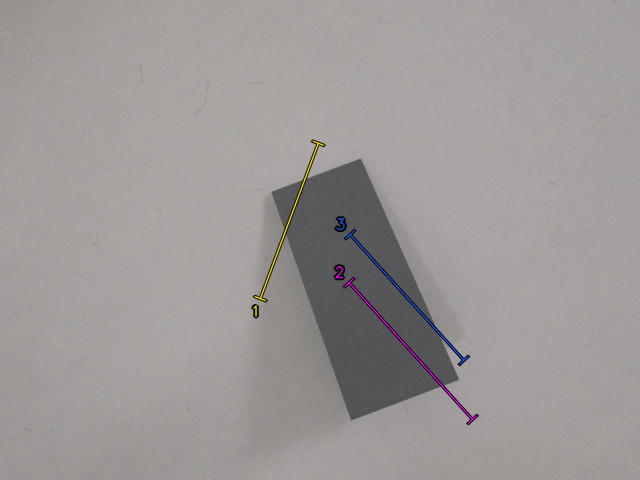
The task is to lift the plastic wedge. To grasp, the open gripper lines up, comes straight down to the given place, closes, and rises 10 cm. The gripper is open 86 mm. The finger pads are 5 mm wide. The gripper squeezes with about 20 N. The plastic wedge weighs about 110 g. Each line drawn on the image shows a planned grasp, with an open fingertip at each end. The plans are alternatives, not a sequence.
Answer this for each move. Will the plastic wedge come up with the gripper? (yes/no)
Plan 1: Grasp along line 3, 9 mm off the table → no
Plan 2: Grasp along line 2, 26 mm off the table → no
